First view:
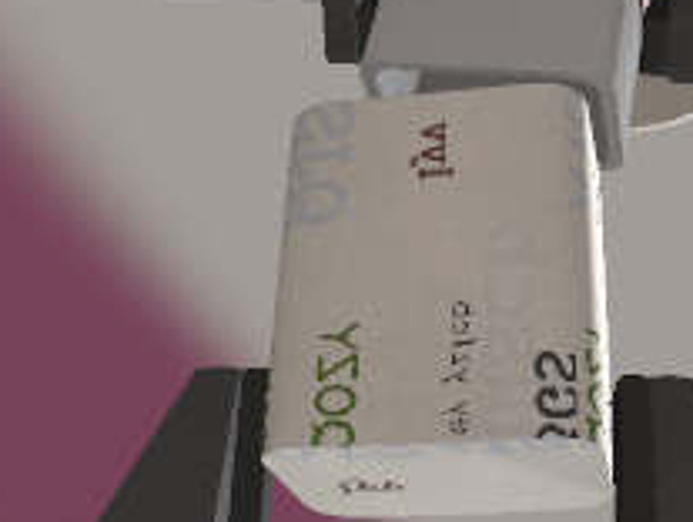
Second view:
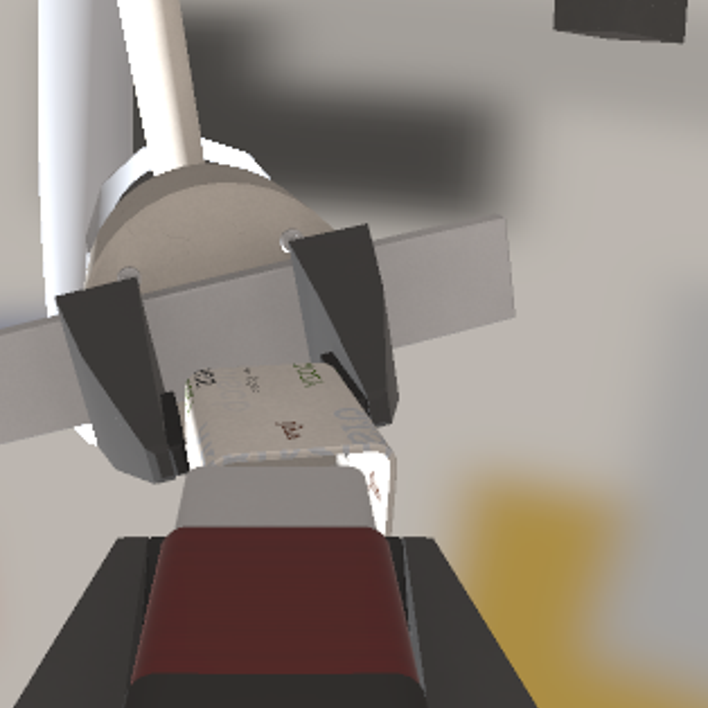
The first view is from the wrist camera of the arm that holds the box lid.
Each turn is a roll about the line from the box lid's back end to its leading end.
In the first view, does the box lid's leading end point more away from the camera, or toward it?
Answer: Away
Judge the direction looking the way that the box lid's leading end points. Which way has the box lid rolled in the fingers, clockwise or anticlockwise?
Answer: Anticlockwise
